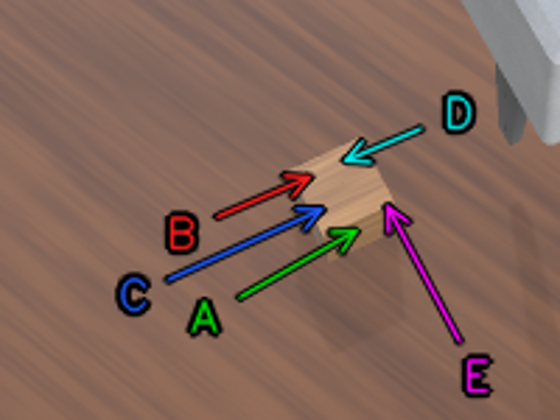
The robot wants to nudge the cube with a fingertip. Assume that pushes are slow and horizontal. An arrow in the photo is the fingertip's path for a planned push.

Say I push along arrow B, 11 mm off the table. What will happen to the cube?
It slides, and turns clockwise by about 15° (seen from above).
